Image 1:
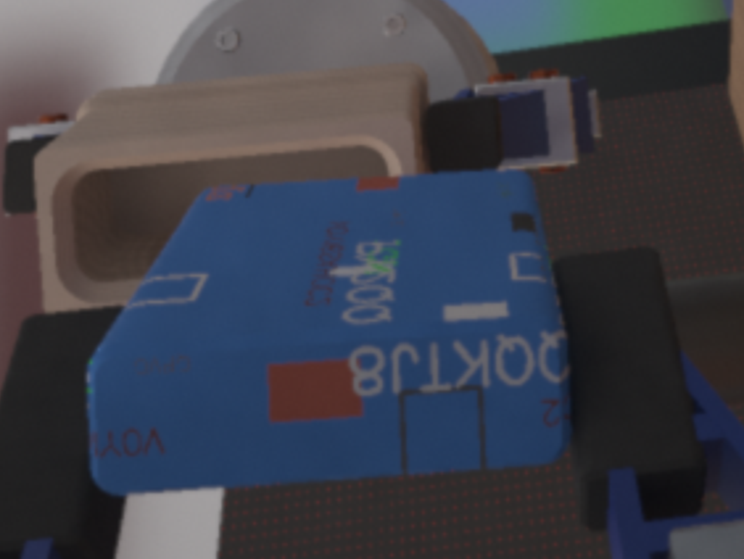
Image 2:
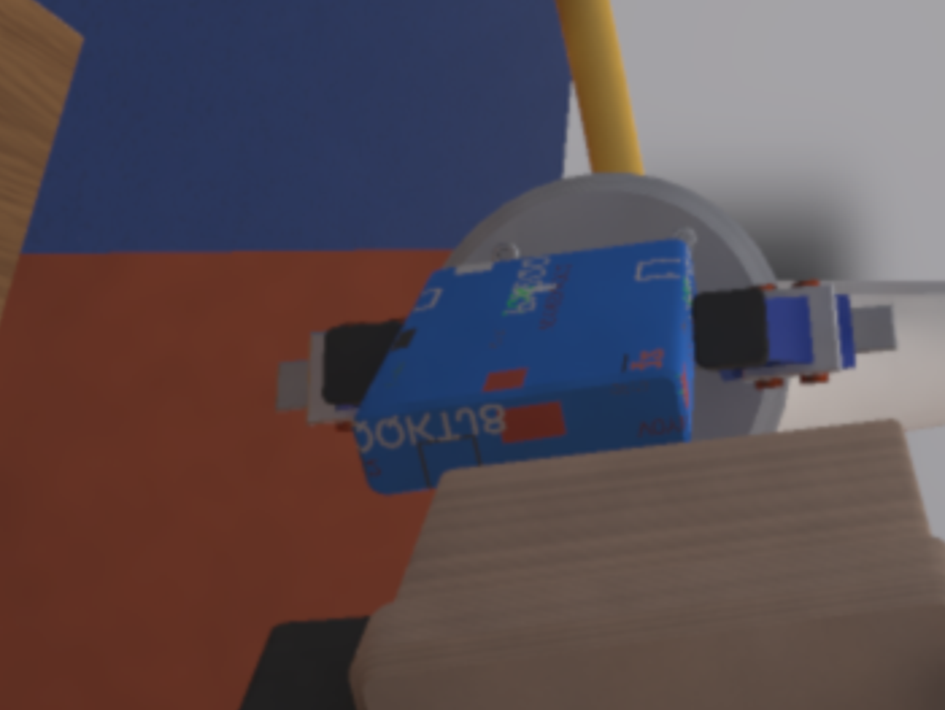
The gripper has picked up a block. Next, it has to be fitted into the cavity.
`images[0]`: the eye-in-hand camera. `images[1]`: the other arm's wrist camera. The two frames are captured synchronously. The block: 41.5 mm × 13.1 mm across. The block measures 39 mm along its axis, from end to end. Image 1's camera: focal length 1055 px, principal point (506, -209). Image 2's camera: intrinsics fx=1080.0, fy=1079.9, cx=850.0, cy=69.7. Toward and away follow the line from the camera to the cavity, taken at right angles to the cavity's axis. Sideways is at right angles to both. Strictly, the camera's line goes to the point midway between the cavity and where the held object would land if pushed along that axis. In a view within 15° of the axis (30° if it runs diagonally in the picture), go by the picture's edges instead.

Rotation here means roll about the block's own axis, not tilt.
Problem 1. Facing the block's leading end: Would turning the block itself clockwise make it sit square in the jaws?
Yes
